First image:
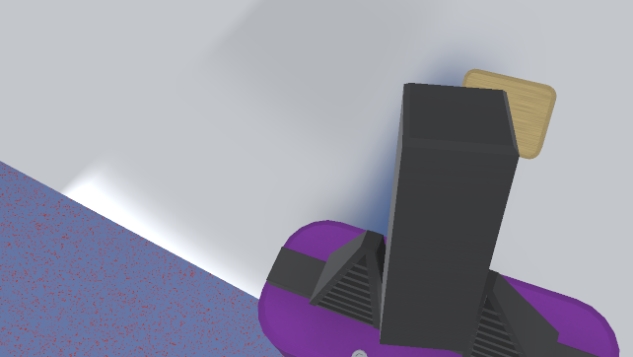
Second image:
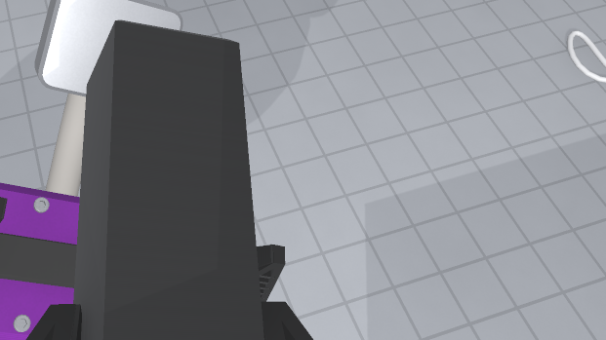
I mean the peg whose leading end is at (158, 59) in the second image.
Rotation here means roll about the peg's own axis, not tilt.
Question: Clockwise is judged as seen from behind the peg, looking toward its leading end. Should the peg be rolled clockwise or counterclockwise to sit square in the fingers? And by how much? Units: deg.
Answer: 19 degrees counterclockwise
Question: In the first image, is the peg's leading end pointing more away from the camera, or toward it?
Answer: toward
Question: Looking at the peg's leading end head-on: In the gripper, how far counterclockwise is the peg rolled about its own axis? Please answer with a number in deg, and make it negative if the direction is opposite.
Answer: 19
